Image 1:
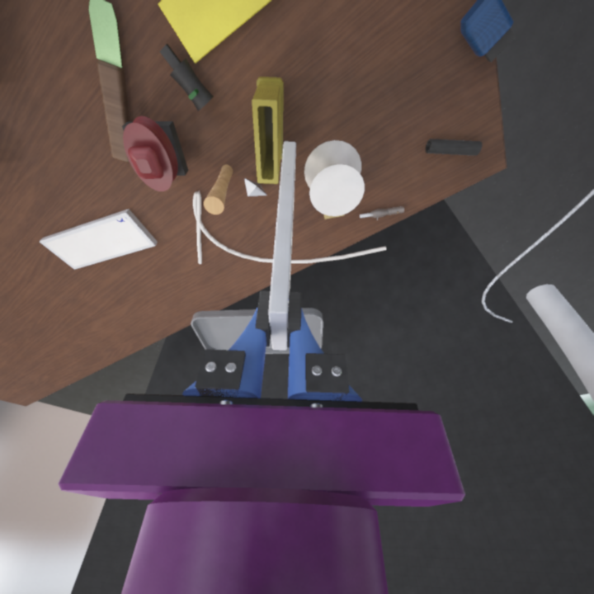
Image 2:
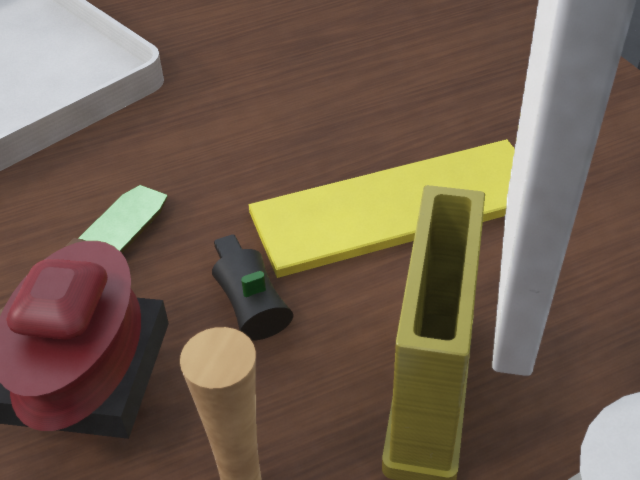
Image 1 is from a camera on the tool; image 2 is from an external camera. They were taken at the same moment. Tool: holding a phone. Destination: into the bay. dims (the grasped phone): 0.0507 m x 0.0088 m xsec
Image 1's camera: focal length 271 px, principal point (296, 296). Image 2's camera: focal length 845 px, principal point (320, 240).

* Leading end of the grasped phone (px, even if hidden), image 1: (289, 173)
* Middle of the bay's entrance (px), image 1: (266, 146)
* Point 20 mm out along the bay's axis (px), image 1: (264, 156)
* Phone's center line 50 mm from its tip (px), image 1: (286, 219)
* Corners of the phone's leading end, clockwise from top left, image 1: (284, 141), (295, 142), (293, 199), (284, 199)
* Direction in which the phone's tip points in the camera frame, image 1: [0.03, -0.86, 0.51]
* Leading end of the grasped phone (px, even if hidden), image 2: (518, 278)
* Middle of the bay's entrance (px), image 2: (444, 261)
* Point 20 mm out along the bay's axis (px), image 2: (450, 206)
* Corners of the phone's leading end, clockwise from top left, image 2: (509, 195), (540, 198), (529, 375), (494, 370)
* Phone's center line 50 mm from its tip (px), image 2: (547, 141)
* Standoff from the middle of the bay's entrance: 12.6 mm
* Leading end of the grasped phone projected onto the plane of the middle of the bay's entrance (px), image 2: (511, 312)
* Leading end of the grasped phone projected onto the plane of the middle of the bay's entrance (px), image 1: (289, 166)
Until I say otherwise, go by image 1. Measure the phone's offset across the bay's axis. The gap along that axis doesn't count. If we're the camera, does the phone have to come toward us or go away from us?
toward us
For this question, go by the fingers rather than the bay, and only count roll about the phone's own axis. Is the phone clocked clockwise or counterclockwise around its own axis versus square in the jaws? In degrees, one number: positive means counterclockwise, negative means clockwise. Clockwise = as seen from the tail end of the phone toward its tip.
-0.1
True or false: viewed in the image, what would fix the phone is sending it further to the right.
False
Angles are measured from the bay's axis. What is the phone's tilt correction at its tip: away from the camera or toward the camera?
The tip needs 10.8° away from the camera.
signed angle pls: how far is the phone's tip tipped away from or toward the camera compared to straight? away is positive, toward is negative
-10.8°
